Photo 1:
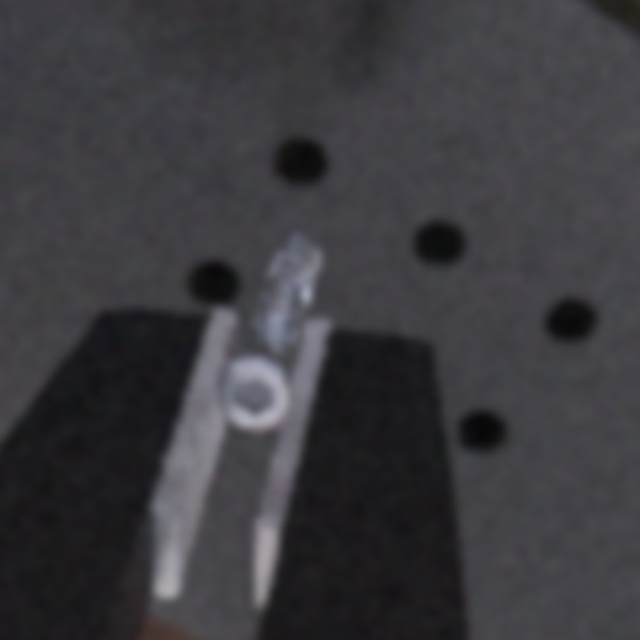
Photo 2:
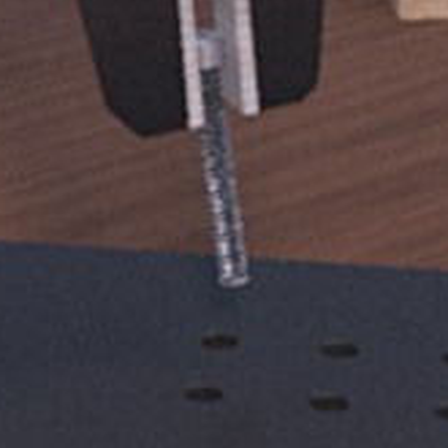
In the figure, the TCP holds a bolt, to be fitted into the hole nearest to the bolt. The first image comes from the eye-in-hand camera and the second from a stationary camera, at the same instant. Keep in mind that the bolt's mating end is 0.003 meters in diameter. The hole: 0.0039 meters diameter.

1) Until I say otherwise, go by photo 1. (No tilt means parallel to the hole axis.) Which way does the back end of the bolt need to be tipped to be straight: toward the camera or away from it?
The back end needs to be tipped away from the camera.

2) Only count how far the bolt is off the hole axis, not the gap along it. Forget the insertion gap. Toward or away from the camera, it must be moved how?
Toward the camera

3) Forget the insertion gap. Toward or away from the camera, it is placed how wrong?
Too far away from the camera

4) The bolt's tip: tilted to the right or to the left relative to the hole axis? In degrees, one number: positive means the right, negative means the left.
4.7
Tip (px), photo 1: [298, 255]
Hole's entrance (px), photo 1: [300, 162]
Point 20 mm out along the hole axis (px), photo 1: [292, 295]
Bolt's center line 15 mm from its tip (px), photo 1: [275, 331]
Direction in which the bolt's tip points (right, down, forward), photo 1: [-0.04, -0.40, 0.91]
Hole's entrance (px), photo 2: [219, 339]
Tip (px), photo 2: [234, 281]
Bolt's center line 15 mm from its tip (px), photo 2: [215, 140]
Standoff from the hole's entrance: 8 mm
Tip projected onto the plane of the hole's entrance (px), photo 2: [234, 353]
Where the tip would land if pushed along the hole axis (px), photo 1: [301, 205]
